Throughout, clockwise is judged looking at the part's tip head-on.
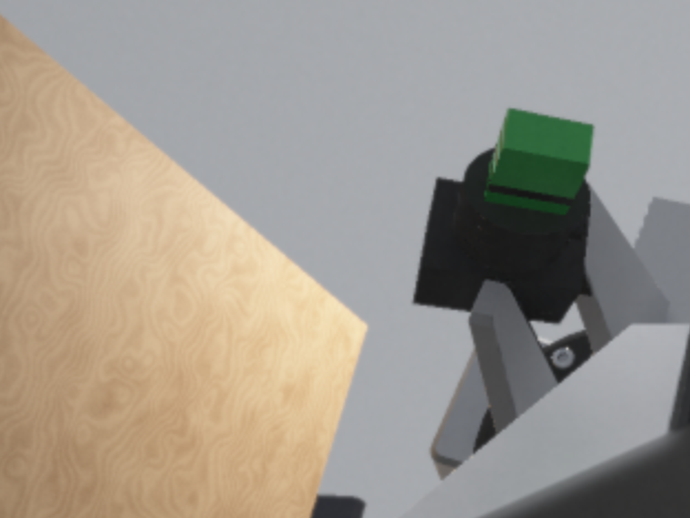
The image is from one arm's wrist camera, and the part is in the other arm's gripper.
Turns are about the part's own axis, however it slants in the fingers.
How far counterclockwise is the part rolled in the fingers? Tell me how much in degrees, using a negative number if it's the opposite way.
14
